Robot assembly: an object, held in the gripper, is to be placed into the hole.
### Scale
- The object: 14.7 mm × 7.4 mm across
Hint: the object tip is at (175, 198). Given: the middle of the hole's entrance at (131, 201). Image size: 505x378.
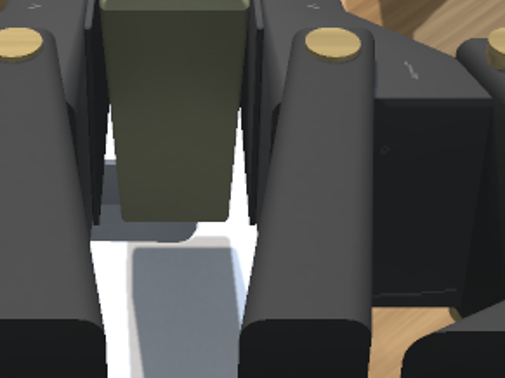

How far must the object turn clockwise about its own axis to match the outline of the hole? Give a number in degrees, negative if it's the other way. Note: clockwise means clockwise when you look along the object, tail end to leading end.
1
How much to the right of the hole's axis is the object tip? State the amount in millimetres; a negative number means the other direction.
6
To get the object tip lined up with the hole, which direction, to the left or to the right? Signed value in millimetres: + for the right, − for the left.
-6
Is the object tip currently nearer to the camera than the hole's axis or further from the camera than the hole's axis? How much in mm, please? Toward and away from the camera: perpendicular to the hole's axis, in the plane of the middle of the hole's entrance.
Nearer, 3 mm
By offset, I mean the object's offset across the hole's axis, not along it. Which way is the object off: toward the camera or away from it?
Toward the camera, 3 mm.
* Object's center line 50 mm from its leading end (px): (174, 11)
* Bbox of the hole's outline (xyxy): [64, 162, 197, 241]
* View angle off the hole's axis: 22°
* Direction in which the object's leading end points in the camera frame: [0.00, 0.56, 0.83]
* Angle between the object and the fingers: 62°
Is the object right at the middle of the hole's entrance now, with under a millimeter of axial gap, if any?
No
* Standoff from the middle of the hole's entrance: 8 mm
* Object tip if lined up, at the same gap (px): (129, 179)
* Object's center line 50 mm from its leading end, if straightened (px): (174, 11)
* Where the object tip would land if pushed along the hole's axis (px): (175, 219)
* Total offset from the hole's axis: 7 mm
